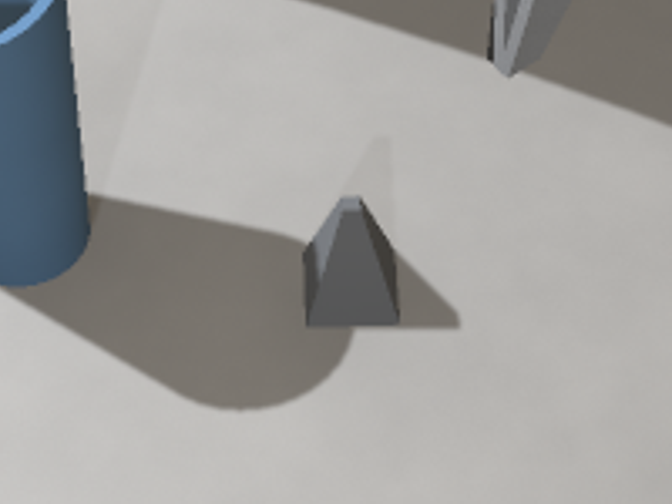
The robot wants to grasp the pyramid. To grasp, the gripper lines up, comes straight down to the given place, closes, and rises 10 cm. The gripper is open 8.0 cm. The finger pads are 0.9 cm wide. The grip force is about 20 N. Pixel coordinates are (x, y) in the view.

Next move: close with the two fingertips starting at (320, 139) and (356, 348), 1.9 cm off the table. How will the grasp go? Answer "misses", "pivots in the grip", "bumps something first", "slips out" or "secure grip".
secure grip
